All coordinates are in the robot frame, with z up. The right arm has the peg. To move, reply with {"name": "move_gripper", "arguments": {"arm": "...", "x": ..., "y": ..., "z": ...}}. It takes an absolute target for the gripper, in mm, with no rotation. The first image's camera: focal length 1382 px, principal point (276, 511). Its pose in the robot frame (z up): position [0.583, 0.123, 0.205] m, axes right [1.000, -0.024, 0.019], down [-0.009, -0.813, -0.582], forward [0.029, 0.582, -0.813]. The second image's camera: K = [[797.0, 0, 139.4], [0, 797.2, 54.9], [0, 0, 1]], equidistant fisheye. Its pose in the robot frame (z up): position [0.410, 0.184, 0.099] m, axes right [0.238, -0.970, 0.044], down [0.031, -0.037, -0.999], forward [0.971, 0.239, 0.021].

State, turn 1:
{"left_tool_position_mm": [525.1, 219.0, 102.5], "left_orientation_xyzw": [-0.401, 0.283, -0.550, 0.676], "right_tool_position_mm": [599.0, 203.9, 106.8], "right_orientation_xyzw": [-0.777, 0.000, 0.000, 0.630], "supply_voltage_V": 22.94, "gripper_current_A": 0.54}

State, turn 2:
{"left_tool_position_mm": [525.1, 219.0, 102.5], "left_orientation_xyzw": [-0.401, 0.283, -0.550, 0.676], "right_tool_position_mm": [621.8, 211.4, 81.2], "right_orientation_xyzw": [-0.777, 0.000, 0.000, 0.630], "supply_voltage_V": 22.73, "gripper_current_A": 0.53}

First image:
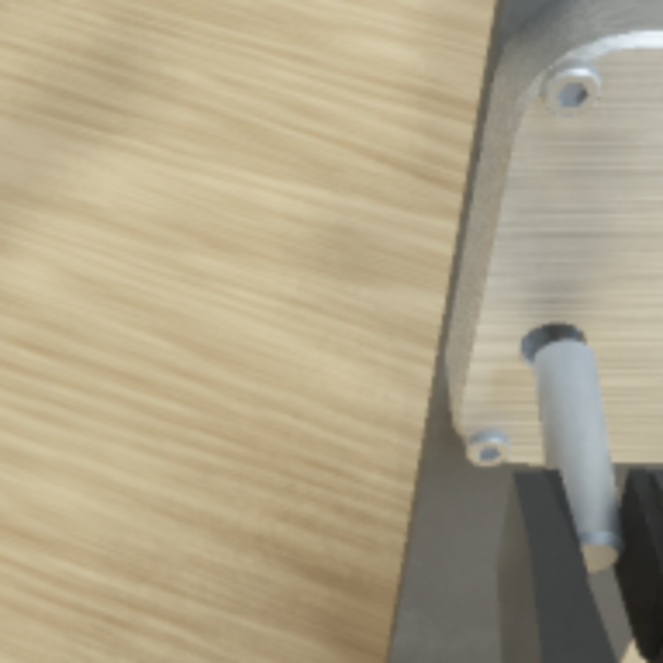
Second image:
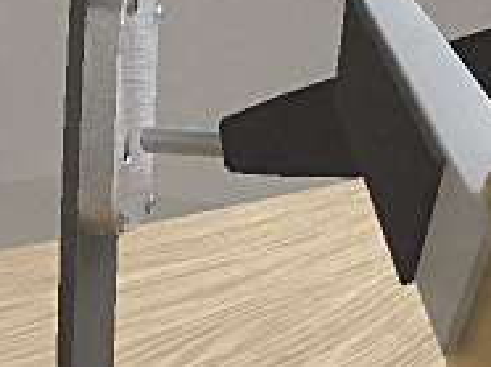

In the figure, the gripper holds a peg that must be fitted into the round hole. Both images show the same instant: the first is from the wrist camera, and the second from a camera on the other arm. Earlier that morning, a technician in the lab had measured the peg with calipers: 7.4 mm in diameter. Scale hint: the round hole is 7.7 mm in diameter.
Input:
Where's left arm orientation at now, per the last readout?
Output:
[-0.401, 0.283, -0.550, 0.676]
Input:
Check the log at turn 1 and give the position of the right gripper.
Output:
[599.0, 203.9, 106.8]
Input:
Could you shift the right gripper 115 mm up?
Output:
{"name": "move_gripper", "arguments": {"arm": "right", "x": 621.8, "y": 211.4, "z": 196.2}}
